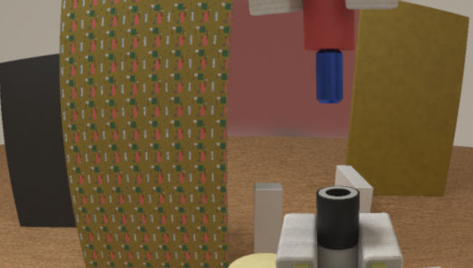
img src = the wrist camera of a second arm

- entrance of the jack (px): (338, 192)
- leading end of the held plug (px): (329, 102)
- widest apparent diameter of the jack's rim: 26 px
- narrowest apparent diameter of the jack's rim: 8 px
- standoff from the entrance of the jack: 0.0202 m
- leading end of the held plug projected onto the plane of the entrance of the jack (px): (330, 196)
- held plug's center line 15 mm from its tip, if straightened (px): (328, 30)
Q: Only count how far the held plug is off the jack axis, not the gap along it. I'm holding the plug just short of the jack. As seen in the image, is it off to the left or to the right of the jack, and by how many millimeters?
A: To the left, 1.7 mm
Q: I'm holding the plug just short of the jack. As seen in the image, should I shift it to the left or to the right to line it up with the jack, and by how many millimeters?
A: To the right, 1.7 mm
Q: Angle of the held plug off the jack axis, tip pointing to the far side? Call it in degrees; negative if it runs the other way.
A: 0
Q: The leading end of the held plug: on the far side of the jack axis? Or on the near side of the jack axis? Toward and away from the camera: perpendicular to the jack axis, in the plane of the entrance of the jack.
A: near side
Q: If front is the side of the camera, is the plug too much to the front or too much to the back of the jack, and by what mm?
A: Too much to the front, 2.5 mm.
